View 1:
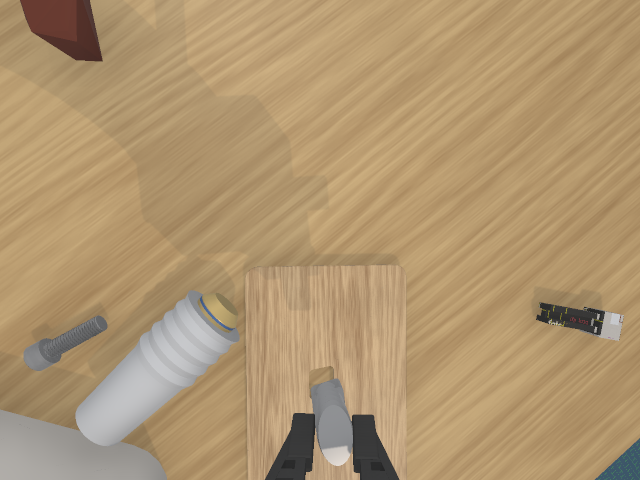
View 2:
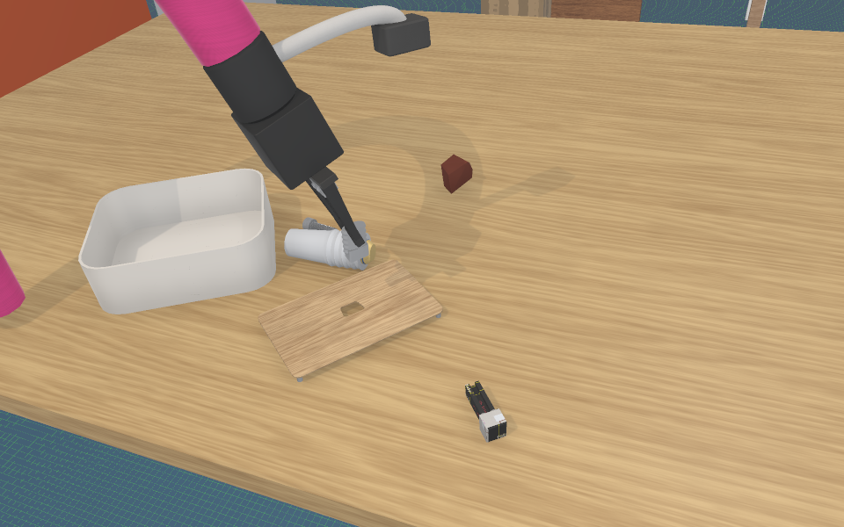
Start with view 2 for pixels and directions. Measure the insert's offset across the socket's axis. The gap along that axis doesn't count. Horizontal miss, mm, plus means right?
13 mm
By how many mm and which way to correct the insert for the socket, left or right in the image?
13 mm left
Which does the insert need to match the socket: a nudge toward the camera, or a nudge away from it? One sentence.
It needs a nudge toward the camera.
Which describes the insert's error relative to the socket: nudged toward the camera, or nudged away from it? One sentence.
It's nudged away from the camera.
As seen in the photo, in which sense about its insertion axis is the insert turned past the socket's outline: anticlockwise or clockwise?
anticlockwise
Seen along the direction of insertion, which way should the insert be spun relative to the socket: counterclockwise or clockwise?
It should be spun clockwise.
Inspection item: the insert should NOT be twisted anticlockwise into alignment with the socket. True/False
True
